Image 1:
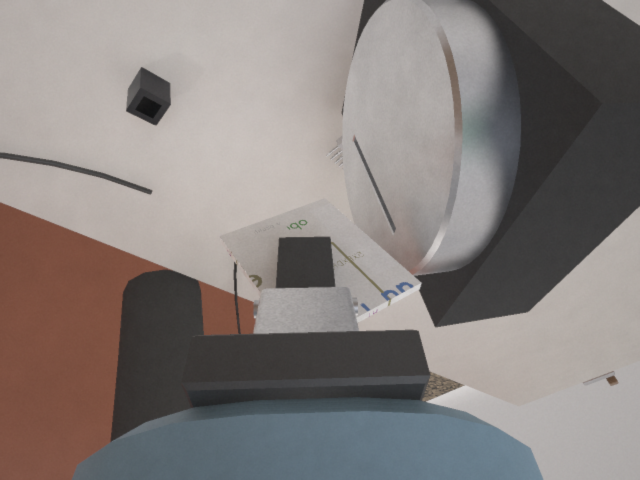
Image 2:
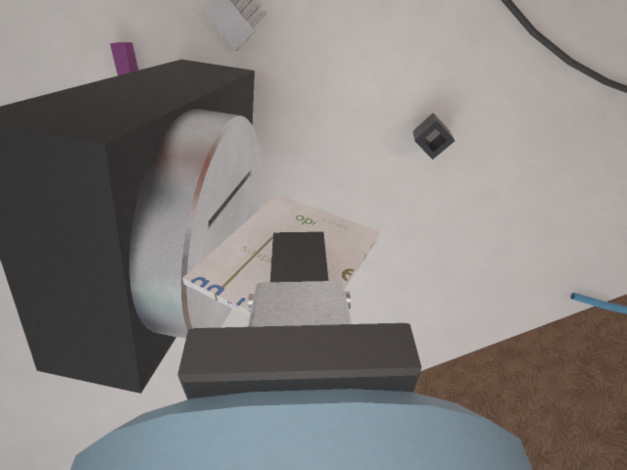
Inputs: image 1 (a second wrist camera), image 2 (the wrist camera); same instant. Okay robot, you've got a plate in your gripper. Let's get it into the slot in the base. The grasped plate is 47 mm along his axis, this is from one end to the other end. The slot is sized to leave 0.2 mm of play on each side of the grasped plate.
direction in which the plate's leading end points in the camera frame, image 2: [-0.87, -0.34, 0.35]
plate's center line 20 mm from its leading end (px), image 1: (323, 257)

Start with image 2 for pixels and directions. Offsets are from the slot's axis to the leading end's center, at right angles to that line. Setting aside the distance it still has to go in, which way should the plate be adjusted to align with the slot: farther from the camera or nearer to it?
Farther

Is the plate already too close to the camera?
Yes

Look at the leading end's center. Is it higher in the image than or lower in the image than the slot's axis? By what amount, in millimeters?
lower, 15 mm

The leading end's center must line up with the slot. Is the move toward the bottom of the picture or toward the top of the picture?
up

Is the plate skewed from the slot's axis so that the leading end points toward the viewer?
no
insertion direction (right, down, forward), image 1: [0.96, -0.10, 0.25]

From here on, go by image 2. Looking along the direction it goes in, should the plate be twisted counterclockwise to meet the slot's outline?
No.

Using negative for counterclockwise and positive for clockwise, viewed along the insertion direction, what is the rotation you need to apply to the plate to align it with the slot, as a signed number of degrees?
+11°
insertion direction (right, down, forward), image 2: [-0.98, -0.18, 0.07]
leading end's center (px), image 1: (367, 238)
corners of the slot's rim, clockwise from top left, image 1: (354, 135), (395, 228), (392, 234), (352, 141)

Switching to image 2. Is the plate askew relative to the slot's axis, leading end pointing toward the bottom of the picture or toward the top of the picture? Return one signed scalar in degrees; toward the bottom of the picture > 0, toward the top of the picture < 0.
-10
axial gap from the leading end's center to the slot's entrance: 12 mm
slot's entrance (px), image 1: (371, 180)
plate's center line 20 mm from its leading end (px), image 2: (280, 252)
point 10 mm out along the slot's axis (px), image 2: (254, 199)
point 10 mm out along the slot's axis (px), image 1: (349, 181)
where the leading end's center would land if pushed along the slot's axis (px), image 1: (395, 235)
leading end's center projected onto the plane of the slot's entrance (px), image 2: (206, 228)
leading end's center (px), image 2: (235, 233)
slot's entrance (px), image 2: (232, 195)

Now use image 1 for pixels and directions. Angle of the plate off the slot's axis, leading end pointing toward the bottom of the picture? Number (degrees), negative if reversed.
-14

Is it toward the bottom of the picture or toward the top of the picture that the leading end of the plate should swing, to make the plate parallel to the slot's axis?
down
